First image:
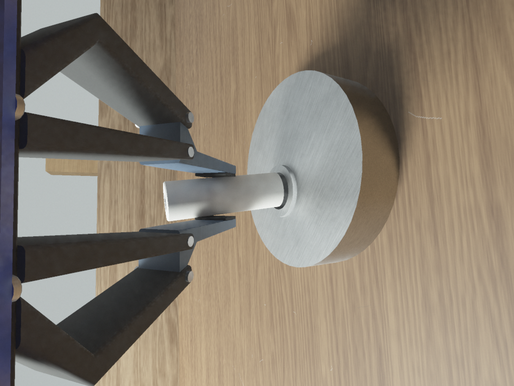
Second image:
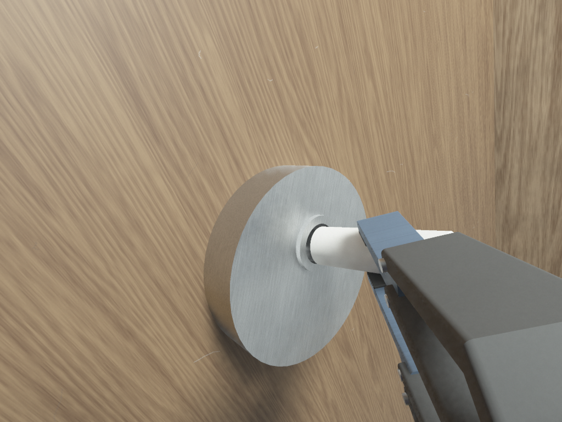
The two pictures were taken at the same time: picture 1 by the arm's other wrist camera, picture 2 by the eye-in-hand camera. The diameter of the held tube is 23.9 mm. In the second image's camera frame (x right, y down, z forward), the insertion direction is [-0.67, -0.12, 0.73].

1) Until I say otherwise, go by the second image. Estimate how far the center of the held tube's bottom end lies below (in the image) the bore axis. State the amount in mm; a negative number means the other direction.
0.7
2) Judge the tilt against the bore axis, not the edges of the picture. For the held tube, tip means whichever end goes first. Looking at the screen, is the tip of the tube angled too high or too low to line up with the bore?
Too low
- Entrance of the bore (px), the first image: [278, 190]
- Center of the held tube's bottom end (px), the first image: [275, 189]
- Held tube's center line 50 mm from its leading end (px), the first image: [204, 197]
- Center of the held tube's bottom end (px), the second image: [322, 245]
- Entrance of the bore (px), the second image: [319, 243]
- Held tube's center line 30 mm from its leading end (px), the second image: [365, 249]
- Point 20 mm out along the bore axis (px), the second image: [346, 250]
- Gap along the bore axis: 1.8 mm
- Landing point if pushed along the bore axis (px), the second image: [320, 245]
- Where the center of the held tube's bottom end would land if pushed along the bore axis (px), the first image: [278, 189]
